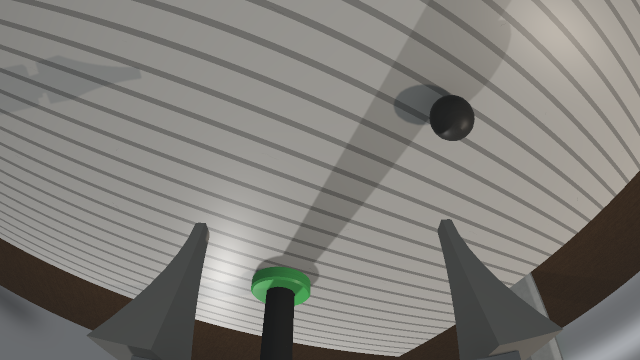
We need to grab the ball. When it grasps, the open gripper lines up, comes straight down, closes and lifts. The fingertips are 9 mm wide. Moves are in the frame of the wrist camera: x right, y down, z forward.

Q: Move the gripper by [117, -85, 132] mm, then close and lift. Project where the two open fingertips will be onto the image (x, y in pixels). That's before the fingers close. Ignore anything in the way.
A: [394, 107] and [500, 112]

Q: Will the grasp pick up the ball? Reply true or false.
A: true

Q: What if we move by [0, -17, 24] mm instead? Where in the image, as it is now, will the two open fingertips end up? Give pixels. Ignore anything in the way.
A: [221, 189] and [424, 186]

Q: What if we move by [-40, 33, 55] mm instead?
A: [181, 262] and [344, 266]
